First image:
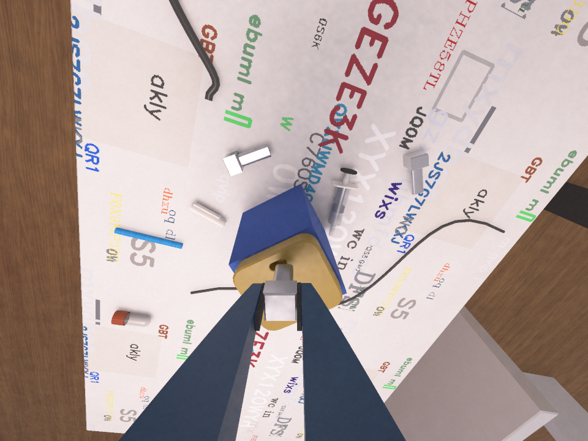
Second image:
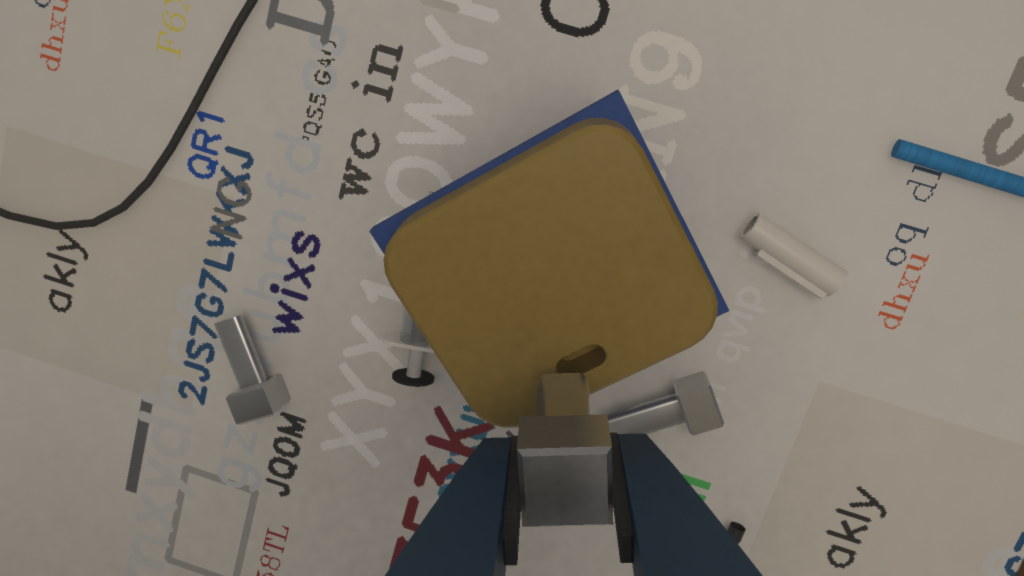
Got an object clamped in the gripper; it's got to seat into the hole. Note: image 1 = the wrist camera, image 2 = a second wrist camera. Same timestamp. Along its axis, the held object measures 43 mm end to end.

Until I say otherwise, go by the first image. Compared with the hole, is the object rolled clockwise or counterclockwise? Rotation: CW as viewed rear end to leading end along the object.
Clockwise
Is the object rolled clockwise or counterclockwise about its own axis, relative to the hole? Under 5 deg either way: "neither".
Clockwise
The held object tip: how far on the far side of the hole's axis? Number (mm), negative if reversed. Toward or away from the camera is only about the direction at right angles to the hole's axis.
-2.4
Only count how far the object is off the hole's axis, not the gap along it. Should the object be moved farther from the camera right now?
Yes
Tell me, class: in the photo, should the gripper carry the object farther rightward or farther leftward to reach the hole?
It should carry it farther leftward.
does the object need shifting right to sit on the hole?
no
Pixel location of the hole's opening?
(278, 265)
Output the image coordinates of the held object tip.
(284, 267)
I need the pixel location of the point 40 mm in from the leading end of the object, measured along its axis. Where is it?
(280, 304)
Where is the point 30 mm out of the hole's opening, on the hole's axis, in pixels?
(274, 289)
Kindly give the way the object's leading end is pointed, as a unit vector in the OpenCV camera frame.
[0.01, -0.31, 0.95]
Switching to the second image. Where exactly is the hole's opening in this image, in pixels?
(581, 363)
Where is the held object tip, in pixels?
(562, 383)
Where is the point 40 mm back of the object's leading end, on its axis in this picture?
(565, 481)
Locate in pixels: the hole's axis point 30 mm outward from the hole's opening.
(586, 425)
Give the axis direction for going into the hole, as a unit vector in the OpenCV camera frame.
[0.04, -0.34, 0.94]
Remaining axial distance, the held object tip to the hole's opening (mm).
7.0 mm
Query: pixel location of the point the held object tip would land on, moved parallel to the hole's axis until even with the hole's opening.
(562, 370)
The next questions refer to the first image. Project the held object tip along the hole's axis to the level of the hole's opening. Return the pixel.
(284, 262)
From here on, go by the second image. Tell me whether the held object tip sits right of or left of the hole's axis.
Left
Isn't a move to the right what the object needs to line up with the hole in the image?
Yes
